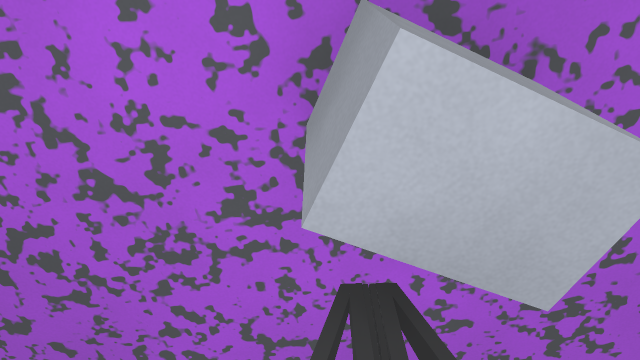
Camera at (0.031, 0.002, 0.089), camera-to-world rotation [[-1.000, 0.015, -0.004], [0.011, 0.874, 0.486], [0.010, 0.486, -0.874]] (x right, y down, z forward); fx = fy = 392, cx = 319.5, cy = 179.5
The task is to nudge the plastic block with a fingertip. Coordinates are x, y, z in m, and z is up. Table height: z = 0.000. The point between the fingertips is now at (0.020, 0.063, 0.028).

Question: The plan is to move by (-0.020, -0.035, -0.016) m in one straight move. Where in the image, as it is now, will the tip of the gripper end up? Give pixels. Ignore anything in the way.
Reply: (463, 103)

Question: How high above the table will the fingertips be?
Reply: 0.012 m

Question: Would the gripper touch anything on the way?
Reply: Yes.
